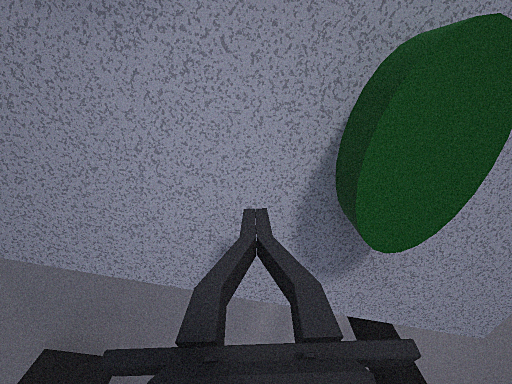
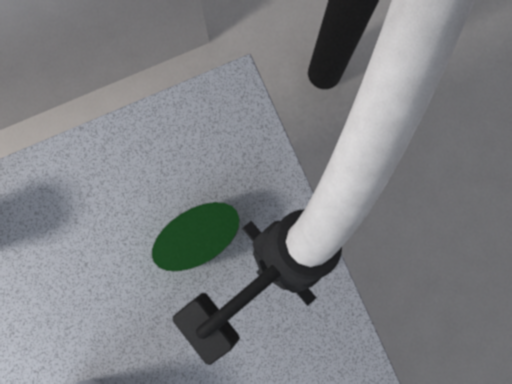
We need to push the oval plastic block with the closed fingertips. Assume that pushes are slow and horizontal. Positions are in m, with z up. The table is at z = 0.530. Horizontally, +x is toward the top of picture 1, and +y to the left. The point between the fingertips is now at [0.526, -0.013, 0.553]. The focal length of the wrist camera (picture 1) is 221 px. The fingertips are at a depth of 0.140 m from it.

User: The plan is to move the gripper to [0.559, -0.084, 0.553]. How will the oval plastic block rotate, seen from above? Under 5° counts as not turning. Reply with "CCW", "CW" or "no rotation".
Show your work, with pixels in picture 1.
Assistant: The push goes from [255, 218] to [380, 168].
In picture 1, it goes mostly right.
The center of mass is at [409, 152]. Projected to the push's height, it's at [416, 155].
The push's line passes through the center of mass.
Pushing right, through the center of mass, slides it with almost no turn.
Answer: no rotation

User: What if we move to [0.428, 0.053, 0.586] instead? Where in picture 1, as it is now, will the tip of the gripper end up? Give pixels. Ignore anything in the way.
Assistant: [160, 367]

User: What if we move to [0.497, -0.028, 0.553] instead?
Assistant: [277, 254]

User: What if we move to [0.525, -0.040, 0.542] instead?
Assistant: [295, 210]

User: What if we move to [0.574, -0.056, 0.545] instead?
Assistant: [329, 139]
